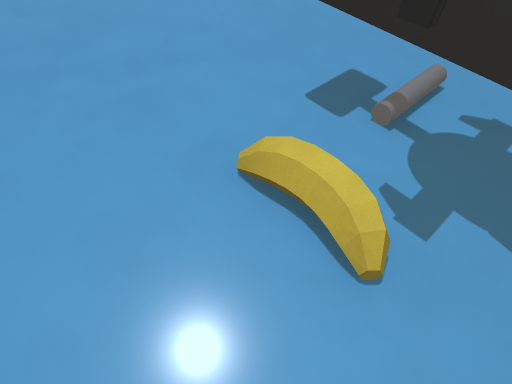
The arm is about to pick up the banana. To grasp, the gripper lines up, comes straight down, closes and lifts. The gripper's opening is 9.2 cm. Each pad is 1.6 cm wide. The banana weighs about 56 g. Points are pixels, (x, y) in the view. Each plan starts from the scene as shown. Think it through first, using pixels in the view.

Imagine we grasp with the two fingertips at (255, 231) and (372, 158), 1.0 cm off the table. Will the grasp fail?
Way in: clear.
The fingers overlap it by 2.0 cm from their tips.
Width at the pads: 3.4 cm
Once gripped, the pads press on it head-on.
Weight: about 56 g
Center of mass: (317, 189), 0.4 cm horizontally from the middle of where it's gripped
The pads can hold that.
Answer: No.

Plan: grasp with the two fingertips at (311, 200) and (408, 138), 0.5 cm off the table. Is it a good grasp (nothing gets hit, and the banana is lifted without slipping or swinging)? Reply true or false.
Way in: a finger hits the banana at (319, 171).
Answer: false

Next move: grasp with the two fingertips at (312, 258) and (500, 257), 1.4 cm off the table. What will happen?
Way in: clear.
The fingers overlap it by 0.8 cm from their tips.
They only catch its edge, so the first finger pushes it aside.
Answer: A finger catches its edge, and pushes it aside.

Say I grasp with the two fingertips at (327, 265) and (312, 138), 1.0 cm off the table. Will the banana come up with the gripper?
Way in: clear.
The fingers overlap it by 1.9 cm from their tips.
Width at the pads: 4.2 cm
Once gripped, the pads press on it head-on.
Weight: about 56 g
Center of mass: (317, 189), 0.2 cm horizontally from the middle of where it's gripped
The pads can hold that.
Answer: Yes

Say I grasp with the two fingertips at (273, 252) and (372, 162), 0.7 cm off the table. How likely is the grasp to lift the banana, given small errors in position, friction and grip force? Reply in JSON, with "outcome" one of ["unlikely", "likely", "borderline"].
Way in: clear.
The fingers overlap it by 2.2 cm from their tips.
Width at the pads: 3.6 cm
Once gripped, the pads press on it about 5° from head-on.
Weight: about 56 g
Center of mass: (317, 189), 0.9 cm horizontally from the middle of where it's gripped
The pads can hold that.
Answer: {"outcome": "likely"}

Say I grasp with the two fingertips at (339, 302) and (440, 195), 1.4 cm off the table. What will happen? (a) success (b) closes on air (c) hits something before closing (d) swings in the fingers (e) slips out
Way in: clear.
The fingers overlap it by 0.9 cm from their tips.
They meet a corner or a slope.
That's too steep for friction to hold.
Answer: e

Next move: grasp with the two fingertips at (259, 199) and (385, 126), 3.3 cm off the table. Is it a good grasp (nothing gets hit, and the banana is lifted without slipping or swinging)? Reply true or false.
Way in: clear.
Between the pads: nothing. They close 0.4 cm short of it.
Answer: false

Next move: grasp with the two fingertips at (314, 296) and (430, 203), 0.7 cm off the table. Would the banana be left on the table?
Way in: clear.
The fingers overlap it by 1.9 cm from their tips.
Width at the pads: 2.8 cm
Once gripped, the pads press on it about 15° from head-on.
Weight: about 56 g
Center of mass: (317, 189), 4.2 cm horizontally from the middle of where it's gripped
The pads can hold that.
Answer: No.
